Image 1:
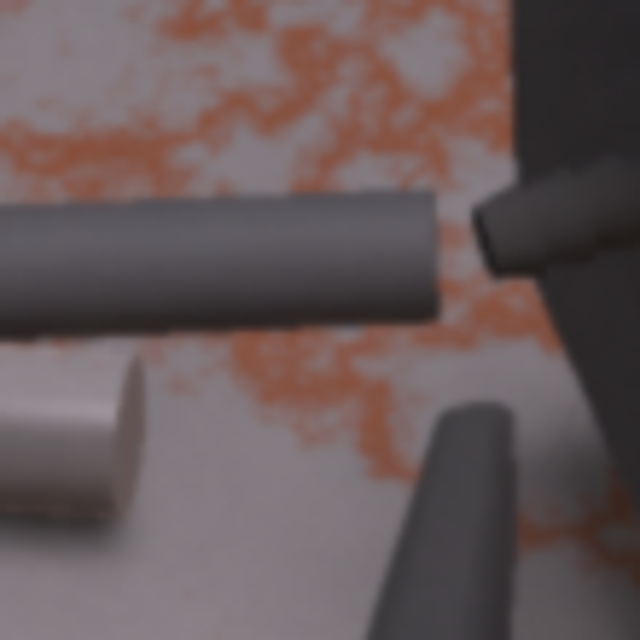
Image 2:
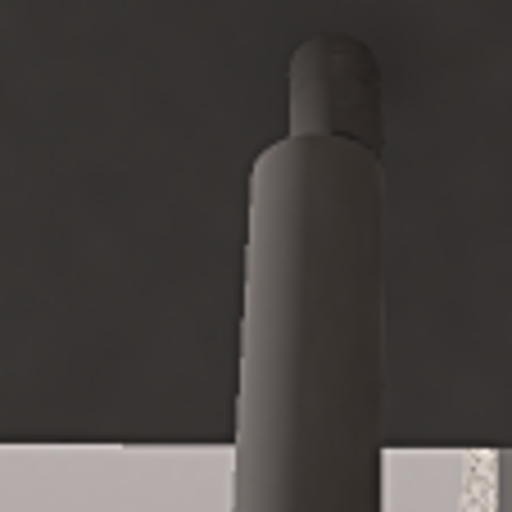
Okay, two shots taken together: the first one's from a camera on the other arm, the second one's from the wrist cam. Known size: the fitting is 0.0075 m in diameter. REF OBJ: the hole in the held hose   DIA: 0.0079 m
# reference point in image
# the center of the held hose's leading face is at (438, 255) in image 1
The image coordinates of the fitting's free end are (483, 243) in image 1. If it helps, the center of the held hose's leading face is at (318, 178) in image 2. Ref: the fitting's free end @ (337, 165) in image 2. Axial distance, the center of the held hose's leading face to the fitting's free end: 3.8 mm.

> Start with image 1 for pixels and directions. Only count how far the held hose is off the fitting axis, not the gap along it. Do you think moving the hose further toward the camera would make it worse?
Yes

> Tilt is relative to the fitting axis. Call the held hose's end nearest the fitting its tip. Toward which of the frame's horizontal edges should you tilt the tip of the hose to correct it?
Toward the top edge

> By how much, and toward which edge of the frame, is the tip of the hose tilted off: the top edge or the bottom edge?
14.5° toward the bottom edge

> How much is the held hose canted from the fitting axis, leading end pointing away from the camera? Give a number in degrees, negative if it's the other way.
-8.1

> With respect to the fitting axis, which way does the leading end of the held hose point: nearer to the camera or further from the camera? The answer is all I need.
nearer
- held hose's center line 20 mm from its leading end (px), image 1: (160, 267)
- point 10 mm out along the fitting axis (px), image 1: (354, 283)
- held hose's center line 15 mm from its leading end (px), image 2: (313, 332)
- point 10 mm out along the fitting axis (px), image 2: (341, 232)
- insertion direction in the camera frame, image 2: [-0.01, -0.62, 0.78]
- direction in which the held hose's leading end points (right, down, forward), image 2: [0.02, -0.82, 0.58]
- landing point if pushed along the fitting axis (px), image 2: (317, 154)
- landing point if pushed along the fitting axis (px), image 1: (487, 241)

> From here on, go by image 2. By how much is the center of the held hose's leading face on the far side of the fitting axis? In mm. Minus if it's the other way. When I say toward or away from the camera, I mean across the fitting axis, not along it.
-1.0

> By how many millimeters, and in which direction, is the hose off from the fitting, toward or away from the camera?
1.0 mm toward the camera
